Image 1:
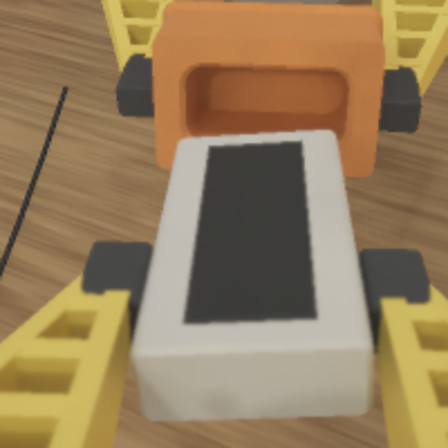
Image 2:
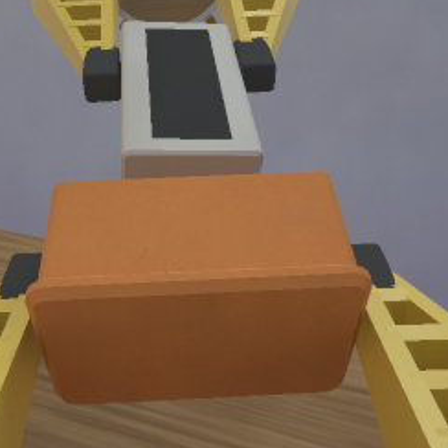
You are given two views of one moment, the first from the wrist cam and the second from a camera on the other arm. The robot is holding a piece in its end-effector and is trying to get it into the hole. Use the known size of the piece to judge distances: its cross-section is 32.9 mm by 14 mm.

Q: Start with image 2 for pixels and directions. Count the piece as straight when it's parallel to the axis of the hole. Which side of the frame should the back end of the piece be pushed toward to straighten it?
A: Right

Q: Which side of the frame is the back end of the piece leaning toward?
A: Left

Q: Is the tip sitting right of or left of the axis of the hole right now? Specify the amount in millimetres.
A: right, 0.5 mm

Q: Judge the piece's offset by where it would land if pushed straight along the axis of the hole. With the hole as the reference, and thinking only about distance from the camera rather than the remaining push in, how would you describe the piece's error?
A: Further from the camera than the target

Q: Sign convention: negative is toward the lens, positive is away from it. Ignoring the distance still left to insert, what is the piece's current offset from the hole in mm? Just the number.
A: 3.1

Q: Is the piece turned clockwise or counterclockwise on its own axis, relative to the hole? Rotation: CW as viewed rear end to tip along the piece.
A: counterclockwise

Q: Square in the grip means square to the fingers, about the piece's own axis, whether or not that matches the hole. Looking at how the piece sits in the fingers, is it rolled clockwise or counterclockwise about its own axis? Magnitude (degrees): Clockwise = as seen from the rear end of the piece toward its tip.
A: counterclockwise, 5°

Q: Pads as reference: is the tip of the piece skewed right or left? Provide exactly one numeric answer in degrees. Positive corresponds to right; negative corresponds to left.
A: 0

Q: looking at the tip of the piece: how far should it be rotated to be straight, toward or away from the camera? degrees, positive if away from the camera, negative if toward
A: +2°

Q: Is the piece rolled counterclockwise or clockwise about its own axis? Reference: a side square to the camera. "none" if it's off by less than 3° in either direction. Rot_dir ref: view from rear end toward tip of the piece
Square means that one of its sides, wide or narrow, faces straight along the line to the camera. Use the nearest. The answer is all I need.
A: counterclockwise
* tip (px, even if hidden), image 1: (258, 161)
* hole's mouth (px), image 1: (265, 109)
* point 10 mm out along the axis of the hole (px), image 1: (263, 126)
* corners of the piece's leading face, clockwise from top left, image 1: (181, 140), (331, 131), (333, 183), (188, 190)
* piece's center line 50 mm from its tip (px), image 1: (254, 318)
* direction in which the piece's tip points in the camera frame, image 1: [0.04, -0.48, 0.87]
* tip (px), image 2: (192, 175)
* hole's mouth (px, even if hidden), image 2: (193, 236)
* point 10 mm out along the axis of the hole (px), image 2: (191, 201)
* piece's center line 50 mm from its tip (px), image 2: (177, 65)
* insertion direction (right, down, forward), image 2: [0.05, 0.69, -0.73]
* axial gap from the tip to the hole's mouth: 21.6 mm
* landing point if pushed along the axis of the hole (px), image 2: (196, 246)
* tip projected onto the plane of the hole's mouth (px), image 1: (262, 121)

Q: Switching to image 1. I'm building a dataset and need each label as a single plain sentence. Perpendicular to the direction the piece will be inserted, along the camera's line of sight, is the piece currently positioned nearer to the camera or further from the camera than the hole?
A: It is positioned further from the camera.

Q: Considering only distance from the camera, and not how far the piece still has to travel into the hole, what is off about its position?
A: It is too far from the camera

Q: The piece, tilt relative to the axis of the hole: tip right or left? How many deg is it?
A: left, 2°

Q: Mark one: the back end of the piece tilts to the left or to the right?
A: right
